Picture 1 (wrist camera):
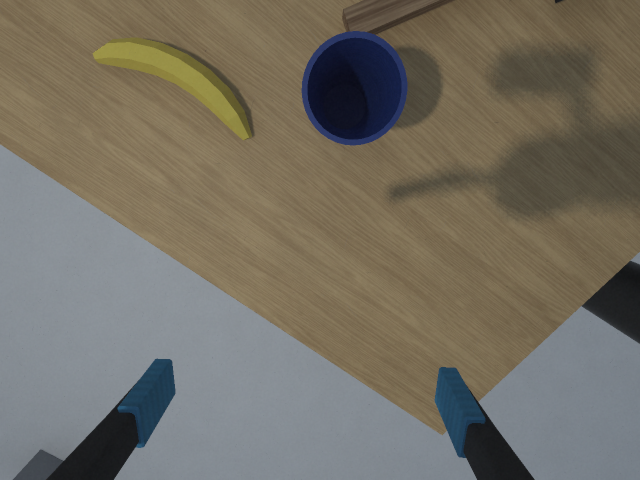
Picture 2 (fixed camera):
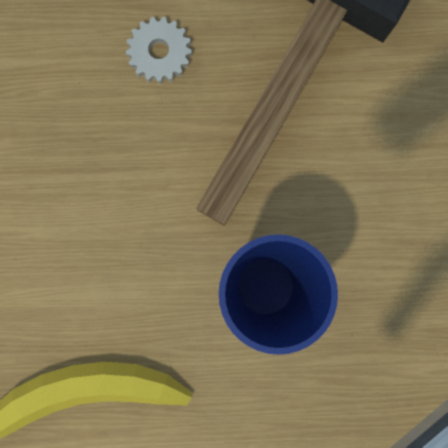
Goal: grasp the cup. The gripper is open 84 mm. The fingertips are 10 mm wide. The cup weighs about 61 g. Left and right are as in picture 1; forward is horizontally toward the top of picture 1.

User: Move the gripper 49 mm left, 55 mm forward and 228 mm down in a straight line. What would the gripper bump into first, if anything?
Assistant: Nothing
